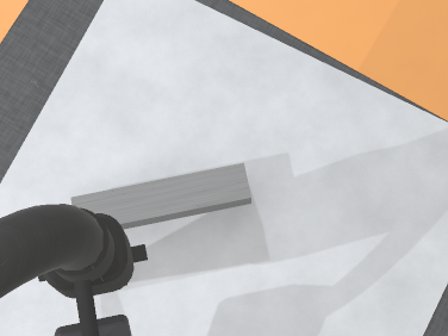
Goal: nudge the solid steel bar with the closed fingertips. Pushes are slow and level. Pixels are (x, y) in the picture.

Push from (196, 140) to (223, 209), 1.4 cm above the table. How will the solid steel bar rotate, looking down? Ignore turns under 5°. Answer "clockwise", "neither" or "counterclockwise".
clockwise

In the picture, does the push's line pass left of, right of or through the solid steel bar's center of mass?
Right of it
